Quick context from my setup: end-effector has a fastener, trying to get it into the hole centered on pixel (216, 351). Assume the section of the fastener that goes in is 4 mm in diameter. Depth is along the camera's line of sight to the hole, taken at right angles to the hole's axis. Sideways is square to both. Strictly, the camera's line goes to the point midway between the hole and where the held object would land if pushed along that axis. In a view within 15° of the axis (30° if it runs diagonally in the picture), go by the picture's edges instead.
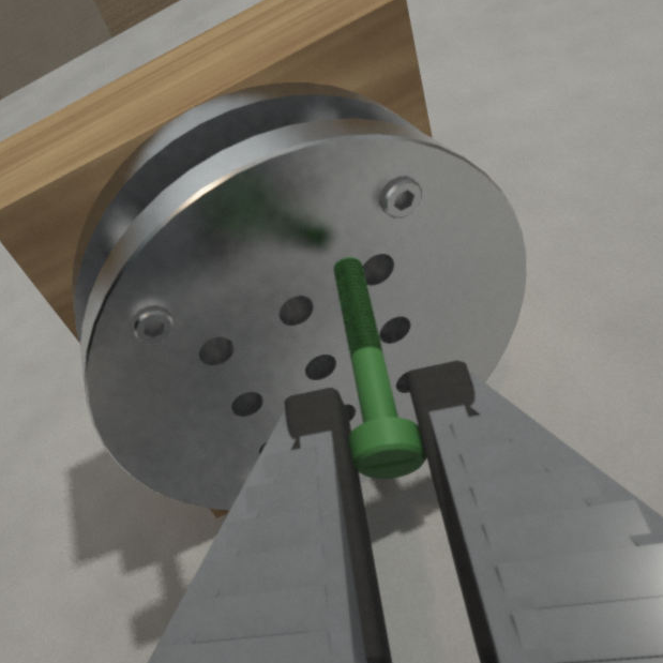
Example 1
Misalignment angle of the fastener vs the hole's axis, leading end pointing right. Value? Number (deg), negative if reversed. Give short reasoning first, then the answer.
Leading end at [347, 266]
20 mm back along its center line: [373, 389]
If it were straight, that would be at [424, 357]
The difference has a component of 57.3 px left
At about 8.96 px/mm, that's 57.3 / 8.96 = 6.4 mm
Its tail end leans asin(6.4 / 20) = 19° that way, so its leading end points right
Answer: 19
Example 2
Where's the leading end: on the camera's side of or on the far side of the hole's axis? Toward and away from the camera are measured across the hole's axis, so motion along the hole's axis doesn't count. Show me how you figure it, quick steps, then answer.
Leading end at [347, 266], hole at [216, 351]
Gap along the axis ≈ 4.2 mm
Pushed straight in, it lands at [334, 251]
Its miss has a component of 25.5 px towards the camera
Scale that way ≈ 5.21 px/mm
Offset = 25.5 / 5.21 = 4.9 mm
Answer: camera's side
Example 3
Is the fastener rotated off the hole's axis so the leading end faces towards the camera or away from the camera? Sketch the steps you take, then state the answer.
If it were straight, the fastener would be seen about 41° from end-on
It's seen about 46° from end-on
Its tail end leans 46 - 41 = 5° away from the camera, so its leading end points towards the camera
Answer: towards
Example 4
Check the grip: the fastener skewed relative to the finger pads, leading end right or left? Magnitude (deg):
0°
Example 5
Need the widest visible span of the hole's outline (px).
36
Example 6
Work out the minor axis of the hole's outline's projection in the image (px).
27
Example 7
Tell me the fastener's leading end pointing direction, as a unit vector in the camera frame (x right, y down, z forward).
[0.00, -0.75, 0.66]
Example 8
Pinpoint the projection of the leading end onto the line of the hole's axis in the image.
[224, 369]
